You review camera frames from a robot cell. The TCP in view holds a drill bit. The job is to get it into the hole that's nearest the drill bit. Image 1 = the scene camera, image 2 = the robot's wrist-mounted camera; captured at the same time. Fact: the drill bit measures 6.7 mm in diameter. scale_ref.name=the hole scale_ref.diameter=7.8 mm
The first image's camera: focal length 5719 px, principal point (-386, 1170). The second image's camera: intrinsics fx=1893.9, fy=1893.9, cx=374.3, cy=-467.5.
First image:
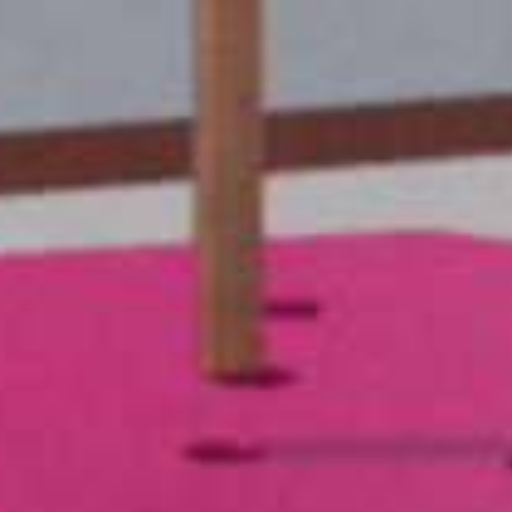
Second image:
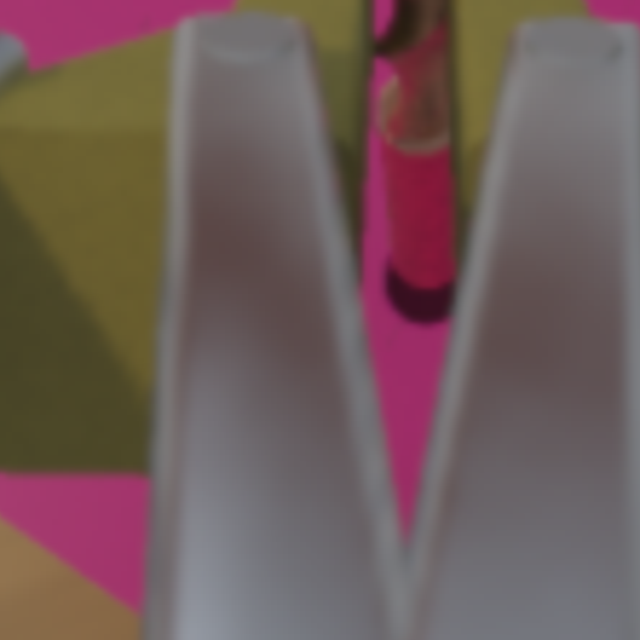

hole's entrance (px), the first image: (225, 451)
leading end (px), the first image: (227, 373)
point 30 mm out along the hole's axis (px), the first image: (233, 142)
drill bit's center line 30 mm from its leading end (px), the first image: (228, 57)
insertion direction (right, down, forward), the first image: [0.01, 0.92, 0.38]
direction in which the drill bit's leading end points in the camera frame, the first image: [0.03, 0.95, 0.31]
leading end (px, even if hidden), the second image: (427, 252)
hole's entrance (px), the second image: (425, 281)
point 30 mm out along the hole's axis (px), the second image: (429, 209)
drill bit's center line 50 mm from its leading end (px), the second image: (416, 50)
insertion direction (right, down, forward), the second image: [0.01, 0.53, 0.85]
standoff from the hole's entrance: 7.4 mm
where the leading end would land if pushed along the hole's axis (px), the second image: (426, 269)
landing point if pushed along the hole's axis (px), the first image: (225, 448)
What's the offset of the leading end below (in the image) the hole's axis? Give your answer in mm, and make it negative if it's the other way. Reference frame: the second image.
-1.1
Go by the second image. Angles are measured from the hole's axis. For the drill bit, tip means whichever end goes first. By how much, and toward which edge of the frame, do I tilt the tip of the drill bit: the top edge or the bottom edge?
4° toward the top edge
